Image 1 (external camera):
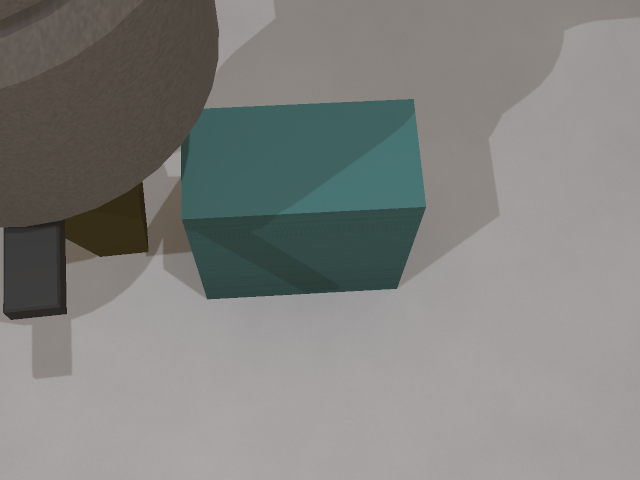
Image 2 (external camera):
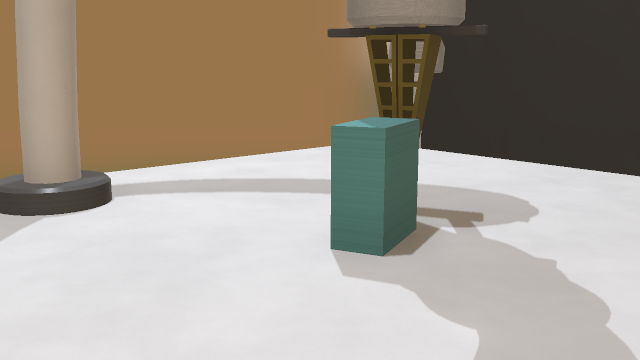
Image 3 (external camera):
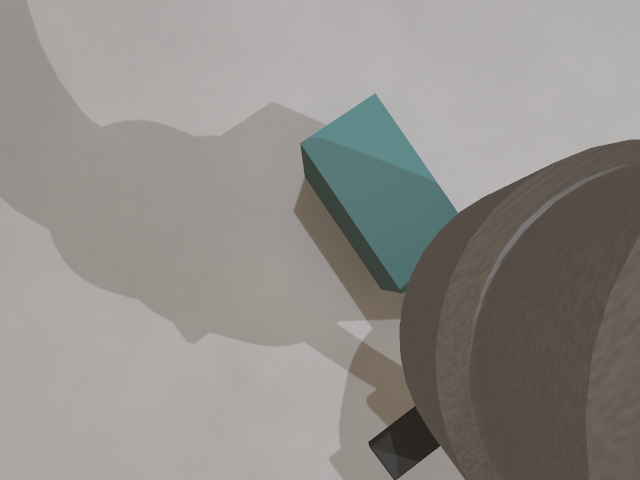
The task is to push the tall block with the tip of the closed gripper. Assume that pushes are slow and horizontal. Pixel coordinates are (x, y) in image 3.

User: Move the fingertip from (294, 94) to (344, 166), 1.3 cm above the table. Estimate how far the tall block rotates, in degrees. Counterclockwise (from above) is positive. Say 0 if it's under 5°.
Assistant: 0
